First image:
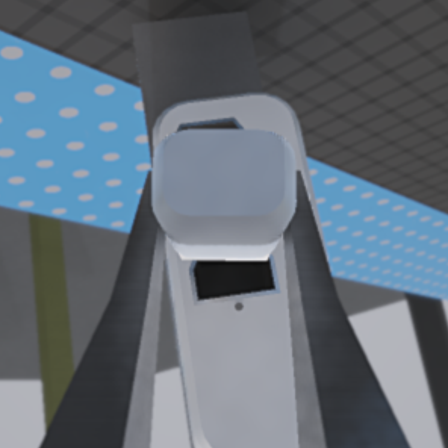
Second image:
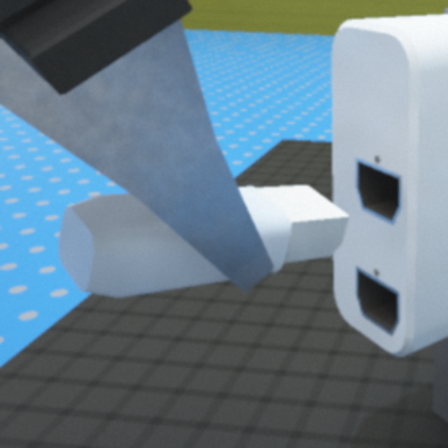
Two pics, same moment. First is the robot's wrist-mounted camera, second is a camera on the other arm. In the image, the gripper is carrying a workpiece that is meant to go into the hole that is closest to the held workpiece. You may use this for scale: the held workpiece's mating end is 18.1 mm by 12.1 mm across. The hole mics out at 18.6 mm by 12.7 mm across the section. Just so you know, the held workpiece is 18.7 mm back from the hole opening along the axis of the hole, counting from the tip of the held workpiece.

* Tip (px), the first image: x=224, y=231
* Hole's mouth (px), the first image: x=232, y=269
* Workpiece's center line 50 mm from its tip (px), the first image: x=224, y=184
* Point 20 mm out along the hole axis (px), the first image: x=237, y=243
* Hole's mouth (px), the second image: x=377, y=191
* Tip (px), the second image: x=322, y=222
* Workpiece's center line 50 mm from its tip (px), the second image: x=118, y=243
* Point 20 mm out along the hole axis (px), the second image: x=313, y=208
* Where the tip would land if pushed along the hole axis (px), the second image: x=382, y=205
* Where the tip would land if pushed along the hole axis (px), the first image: x=220, y=257

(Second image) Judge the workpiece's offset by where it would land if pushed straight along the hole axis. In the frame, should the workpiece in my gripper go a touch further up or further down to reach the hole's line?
up

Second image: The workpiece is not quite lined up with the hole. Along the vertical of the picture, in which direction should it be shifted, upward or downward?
Upward

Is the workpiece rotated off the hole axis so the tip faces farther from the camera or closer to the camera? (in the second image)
Farther

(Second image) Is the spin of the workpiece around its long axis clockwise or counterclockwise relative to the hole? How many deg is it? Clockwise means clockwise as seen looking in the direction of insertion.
Clockwise, 9 deg

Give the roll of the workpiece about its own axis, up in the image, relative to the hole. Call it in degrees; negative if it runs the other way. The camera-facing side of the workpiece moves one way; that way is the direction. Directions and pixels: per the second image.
-9

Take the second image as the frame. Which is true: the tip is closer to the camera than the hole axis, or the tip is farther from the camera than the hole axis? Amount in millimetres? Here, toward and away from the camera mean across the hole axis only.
Closer, 0.7 mm

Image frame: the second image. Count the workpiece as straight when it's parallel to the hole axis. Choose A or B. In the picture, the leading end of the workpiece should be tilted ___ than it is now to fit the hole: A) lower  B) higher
B

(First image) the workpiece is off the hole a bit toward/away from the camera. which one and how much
away, 2.4 mm

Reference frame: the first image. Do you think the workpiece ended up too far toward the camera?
No

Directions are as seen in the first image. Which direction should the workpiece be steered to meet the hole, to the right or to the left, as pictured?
It should be steered to the right.

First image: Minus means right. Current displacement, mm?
3.2 mm
